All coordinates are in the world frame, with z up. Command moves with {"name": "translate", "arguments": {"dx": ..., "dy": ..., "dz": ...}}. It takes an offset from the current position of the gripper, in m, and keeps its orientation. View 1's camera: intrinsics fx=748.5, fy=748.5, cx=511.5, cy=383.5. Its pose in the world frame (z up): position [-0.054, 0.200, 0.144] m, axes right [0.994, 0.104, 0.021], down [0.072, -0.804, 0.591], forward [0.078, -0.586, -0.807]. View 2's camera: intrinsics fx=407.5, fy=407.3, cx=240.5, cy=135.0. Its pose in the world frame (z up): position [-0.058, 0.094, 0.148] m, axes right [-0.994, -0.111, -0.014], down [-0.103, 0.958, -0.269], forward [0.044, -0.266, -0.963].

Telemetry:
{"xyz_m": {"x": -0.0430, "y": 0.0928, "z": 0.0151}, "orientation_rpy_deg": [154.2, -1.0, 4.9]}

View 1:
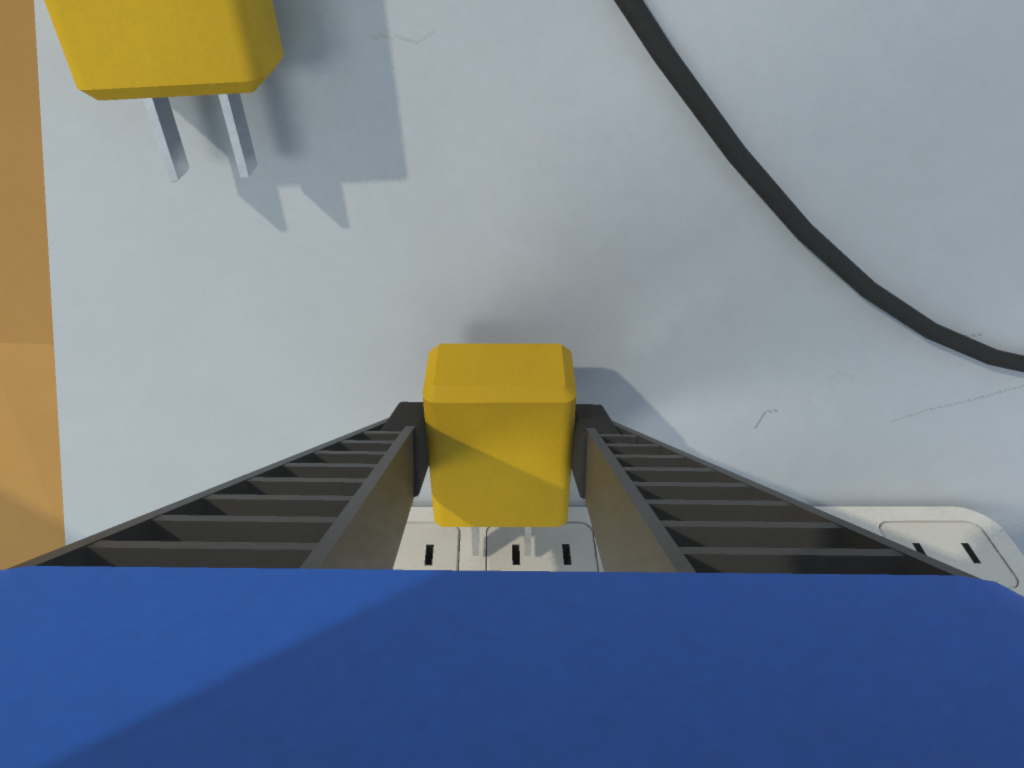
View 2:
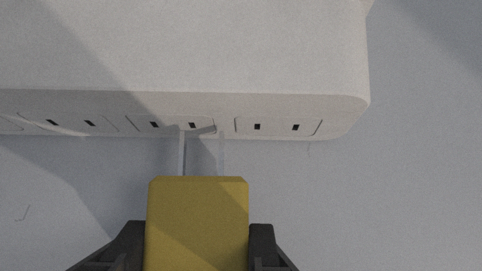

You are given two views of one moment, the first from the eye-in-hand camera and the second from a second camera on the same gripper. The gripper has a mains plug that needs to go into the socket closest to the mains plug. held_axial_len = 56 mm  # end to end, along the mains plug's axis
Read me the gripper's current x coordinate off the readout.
-0.0430
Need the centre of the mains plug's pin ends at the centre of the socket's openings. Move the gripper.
{"name": "translate", "arguments": {"dx": 0.0101, "dy": -0.0017, "dz": 0.0003}}
